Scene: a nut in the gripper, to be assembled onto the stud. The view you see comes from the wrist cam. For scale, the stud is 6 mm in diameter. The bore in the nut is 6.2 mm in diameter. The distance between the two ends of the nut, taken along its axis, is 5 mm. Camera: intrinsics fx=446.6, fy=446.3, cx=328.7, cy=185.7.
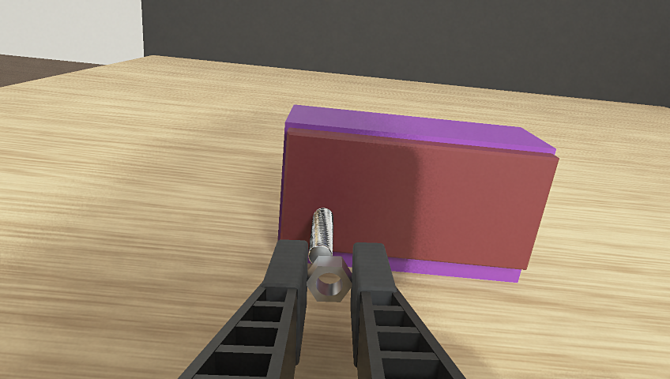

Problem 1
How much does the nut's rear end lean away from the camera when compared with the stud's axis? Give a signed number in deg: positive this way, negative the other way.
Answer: 0
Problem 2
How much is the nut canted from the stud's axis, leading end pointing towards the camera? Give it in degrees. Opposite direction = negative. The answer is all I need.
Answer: 0
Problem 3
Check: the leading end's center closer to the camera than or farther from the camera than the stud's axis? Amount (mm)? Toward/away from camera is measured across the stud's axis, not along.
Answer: 4.3 mm farther
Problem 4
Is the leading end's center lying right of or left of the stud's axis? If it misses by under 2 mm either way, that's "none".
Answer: Right
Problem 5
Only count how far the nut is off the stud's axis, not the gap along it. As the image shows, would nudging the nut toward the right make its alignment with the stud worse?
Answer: Yes
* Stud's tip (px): [320, 256]
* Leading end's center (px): [329, 272]
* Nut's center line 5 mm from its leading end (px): [329, 284]
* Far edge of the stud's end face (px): [319, 266]
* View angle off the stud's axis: 30 deg
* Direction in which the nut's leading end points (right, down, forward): [0.02, -0.36, 0.93]
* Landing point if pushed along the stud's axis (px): [329, 272]
